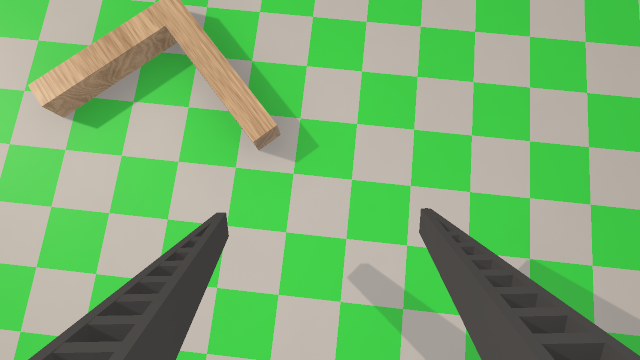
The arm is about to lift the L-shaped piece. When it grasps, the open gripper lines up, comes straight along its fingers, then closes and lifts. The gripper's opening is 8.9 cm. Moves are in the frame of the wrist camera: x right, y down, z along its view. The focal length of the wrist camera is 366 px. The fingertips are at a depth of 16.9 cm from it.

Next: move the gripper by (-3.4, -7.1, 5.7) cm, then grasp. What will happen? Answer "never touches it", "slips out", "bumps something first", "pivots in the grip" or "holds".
holds
